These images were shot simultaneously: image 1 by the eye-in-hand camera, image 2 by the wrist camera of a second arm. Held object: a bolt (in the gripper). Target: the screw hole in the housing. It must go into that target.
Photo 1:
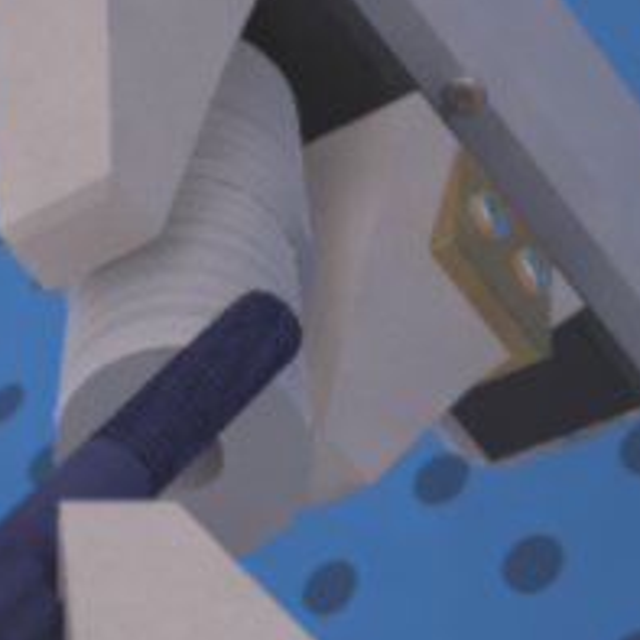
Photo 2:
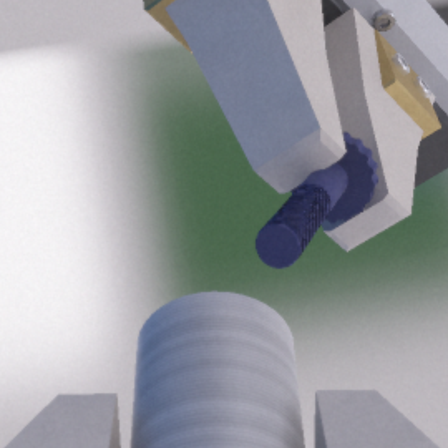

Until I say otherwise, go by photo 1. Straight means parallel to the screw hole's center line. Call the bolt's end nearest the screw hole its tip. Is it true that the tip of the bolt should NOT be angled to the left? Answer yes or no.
no
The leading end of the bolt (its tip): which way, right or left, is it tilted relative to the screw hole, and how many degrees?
Right, 30°
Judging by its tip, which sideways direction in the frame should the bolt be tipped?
Left
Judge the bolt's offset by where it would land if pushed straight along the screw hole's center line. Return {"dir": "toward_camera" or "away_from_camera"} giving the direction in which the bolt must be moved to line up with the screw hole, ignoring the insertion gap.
{"dir": "away_from_camera"}
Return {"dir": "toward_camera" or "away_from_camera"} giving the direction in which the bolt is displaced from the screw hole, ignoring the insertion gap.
{"dir": "toward_camera"}
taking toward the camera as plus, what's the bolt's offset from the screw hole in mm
+14.6 mm
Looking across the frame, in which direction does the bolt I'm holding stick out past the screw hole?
To the right.
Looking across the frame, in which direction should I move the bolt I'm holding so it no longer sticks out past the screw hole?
To the left.
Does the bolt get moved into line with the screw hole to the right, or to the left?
left
